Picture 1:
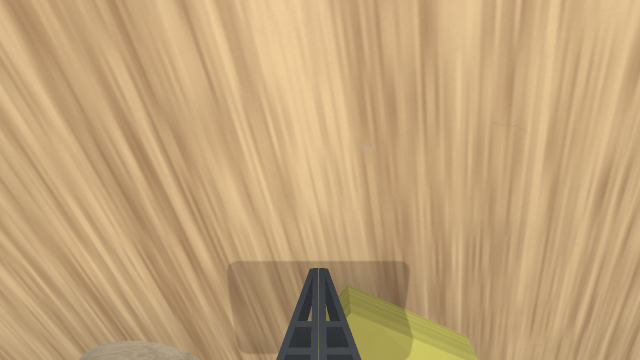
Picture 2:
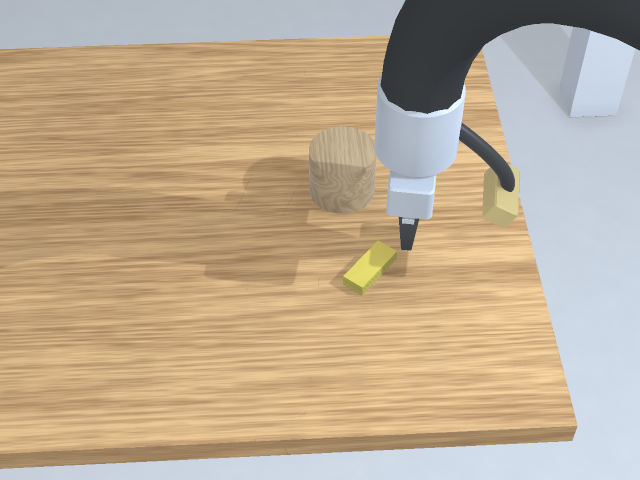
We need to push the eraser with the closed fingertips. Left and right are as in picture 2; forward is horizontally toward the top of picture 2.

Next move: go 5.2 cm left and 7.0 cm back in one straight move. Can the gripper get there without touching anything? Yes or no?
No
